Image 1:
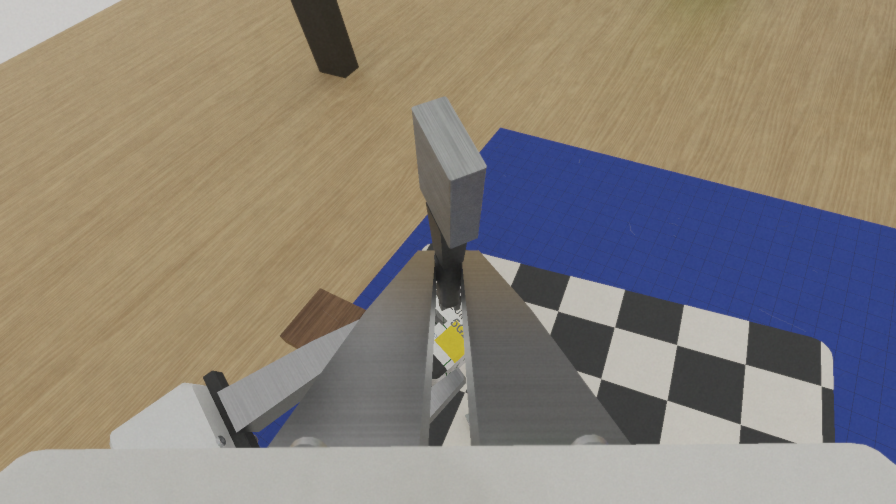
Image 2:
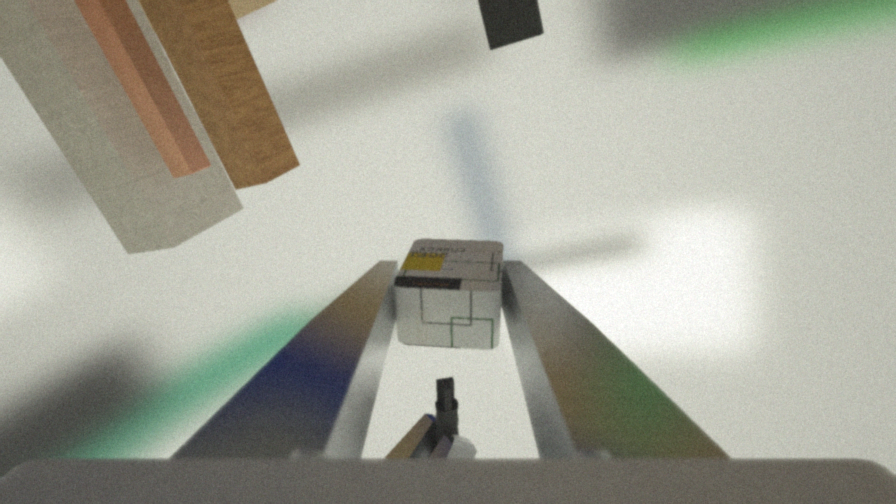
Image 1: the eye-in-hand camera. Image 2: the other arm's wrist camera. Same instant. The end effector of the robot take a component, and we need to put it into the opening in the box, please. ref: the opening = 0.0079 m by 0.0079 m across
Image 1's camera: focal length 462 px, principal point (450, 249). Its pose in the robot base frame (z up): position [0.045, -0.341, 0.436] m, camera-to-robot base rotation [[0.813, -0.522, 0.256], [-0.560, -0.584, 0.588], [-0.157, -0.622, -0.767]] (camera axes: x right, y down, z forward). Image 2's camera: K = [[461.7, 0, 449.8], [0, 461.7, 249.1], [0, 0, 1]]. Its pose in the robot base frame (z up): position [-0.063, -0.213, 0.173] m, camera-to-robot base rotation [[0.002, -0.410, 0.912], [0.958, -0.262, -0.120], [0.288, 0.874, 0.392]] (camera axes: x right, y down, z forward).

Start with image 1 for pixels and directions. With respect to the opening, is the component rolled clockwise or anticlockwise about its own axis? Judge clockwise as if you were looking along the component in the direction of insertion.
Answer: Clockwise
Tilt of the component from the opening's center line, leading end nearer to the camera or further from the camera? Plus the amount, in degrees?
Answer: 0 degrees
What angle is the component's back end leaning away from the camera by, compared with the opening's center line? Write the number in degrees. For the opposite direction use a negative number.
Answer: 0
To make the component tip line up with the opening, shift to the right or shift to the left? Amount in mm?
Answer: Left, 6 mm
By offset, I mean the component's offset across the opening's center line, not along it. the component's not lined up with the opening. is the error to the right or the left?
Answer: to the right
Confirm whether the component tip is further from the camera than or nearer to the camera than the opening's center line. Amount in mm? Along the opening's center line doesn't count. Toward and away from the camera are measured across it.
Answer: Nearer, 4 mm
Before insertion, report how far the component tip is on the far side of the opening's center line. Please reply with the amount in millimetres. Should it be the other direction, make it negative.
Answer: -4
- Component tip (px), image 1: (448, 305)
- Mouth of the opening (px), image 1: (435, 320)
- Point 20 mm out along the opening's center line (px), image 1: (433, 305)
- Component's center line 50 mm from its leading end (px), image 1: (448, 246)
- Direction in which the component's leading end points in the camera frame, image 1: [0.00, 0.44, 0.90]
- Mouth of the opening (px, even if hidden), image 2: (461, 319)
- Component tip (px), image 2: (446, 383)
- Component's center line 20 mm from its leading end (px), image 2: (447, 422)
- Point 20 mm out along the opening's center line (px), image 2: (462, 365)
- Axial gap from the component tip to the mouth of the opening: 31 mm
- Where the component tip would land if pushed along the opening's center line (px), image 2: (444, 315)
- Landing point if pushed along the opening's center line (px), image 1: (448, 327)
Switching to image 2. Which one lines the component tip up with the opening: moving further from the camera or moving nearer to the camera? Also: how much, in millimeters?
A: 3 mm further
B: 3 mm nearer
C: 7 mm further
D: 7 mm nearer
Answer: B
